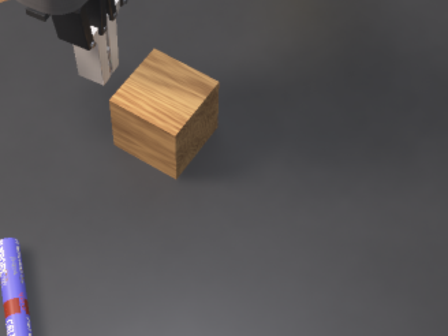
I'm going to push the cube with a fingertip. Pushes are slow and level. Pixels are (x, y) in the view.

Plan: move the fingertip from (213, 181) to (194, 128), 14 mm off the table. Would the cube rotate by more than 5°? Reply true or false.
true
